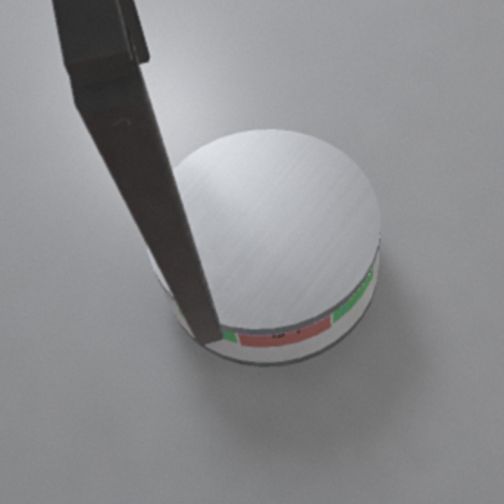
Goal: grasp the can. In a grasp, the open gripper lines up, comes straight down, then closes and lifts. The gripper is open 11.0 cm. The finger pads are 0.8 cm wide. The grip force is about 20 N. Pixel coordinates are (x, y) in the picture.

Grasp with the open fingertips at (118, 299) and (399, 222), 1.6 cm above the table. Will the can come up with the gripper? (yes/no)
yes
